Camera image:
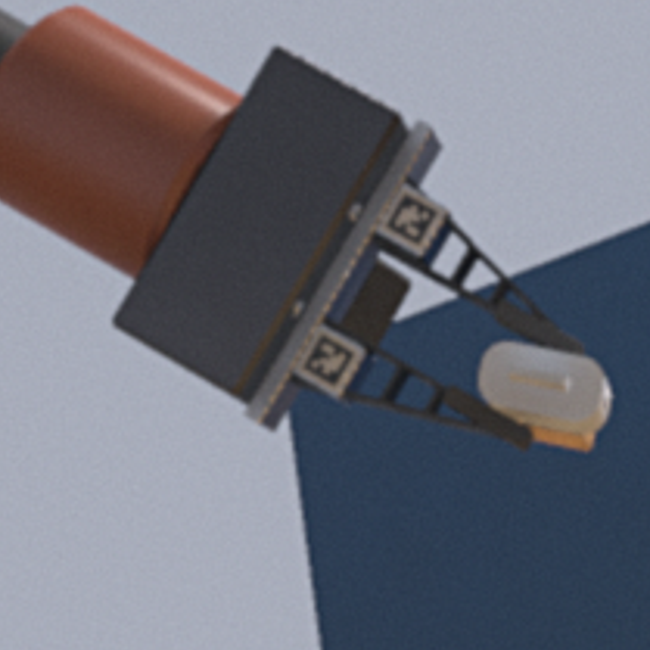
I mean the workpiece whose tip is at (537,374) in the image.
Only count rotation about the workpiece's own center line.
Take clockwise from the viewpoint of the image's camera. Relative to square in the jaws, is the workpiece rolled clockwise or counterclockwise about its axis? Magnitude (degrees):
Counterclockwise, 17.8°

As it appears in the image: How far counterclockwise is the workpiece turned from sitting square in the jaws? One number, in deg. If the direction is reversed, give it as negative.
17.8

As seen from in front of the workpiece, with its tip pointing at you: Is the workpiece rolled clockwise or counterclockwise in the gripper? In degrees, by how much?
Counterclockwise, 17.8°

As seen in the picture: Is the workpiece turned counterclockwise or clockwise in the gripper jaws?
Counterclockwise
